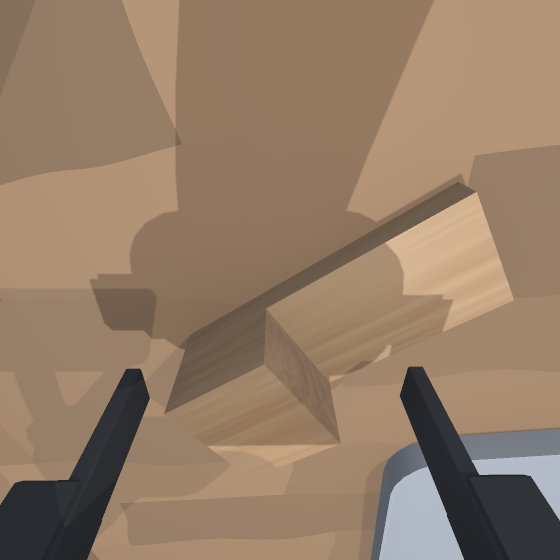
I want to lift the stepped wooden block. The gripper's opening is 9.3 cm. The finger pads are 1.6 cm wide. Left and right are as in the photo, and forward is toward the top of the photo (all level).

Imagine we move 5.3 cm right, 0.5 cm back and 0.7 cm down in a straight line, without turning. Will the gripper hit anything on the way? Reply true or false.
true
